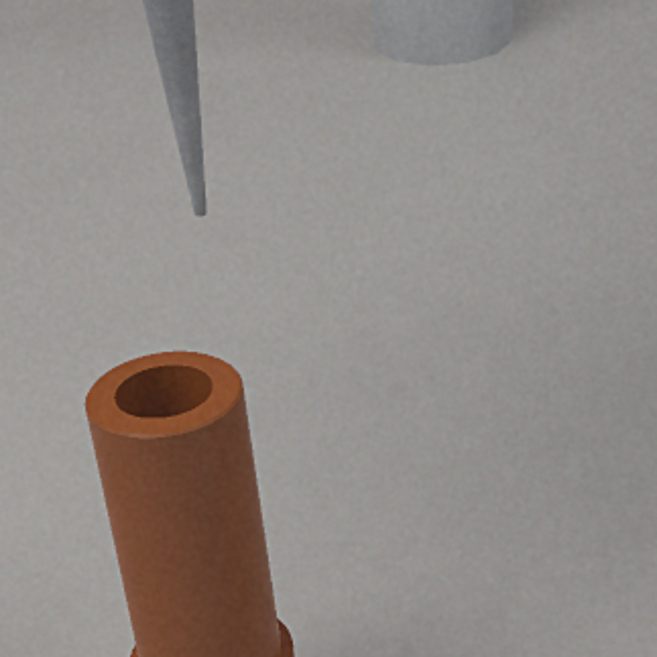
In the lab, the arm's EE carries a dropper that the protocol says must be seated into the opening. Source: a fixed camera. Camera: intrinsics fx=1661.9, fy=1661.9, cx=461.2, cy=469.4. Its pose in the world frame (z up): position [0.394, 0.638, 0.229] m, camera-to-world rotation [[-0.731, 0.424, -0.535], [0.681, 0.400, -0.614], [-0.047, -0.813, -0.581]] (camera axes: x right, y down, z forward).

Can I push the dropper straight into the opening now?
Not yet. Shift the dropper 10.0 mm left and 34.8 mm toward the camera. Then slide it straight in.
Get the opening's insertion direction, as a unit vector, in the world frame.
[0.00, 0.00, -1.00]
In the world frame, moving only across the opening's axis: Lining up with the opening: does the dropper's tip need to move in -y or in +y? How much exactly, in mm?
+y, 24.8 mm
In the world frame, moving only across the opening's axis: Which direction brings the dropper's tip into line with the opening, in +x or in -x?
+x
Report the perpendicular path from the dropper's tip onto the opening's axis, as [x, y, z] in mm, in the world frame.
[26.3, 24.8, 0.0]
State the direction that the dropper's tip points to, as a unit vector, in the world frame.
[0.00, 0.00, -1.00]
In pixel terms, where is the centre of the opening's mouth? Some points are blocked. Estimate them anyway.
(163, 391)
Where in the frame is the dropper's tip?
(200, 213)
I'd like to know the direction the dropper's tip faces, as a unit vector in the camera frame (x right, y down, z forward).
[0.05, 0.81, 0.58]
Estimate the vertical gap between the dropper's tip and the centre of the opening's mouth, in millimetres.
10.7 mm
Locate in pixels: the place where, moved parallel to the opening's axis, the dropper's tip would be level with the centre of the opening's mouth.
(209, 272)
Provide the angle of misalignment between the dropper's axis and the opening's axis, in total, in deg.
0°
